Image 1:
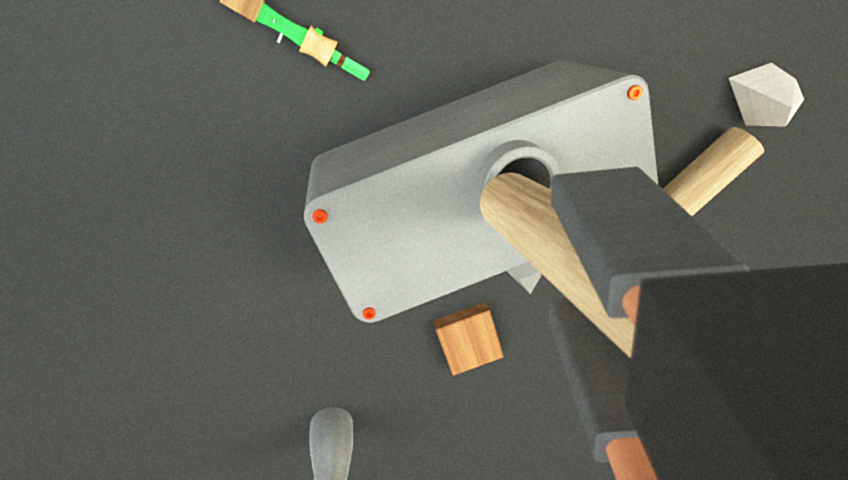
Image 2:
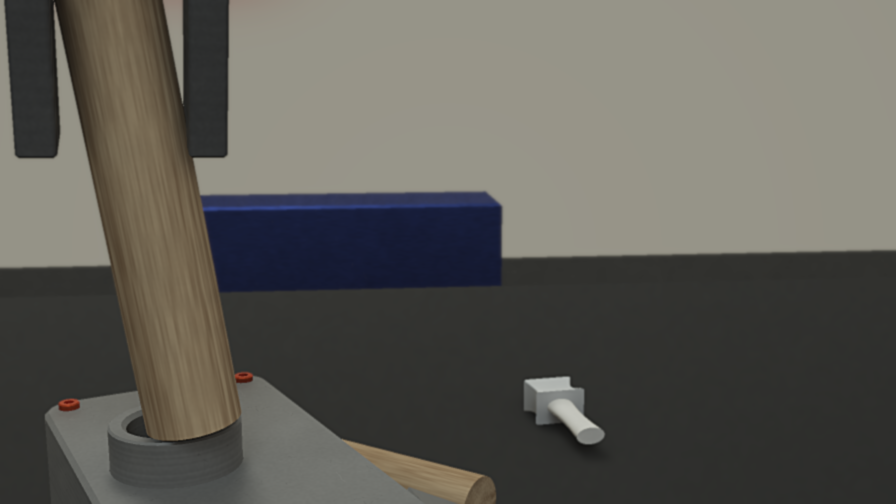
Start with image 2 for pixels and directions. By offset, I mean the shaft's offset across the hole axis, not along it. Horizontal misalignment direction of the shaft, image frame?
right

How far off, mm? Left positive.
-4 mm

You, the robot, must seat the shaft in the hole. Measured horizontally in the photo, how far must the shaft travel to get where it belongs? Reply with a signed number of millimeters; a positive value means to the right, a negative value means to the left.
-4 mm

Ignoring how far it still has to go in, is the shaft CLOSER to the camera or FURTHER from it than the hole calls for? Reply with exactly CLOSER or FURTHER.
CLOSER

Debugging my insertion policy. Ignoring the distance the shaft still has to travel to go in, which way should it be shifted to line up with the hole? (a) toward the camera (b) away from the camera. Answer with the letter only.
b

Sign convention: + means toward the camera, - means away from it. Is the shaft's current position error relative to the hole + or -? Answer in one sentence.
The error is +.

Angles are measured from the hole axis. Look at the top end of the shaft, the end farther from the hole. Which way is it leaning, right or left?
Left

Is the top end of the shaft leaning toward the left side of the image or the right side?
Left side

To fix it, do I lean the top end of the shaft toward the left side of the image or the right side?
Right side
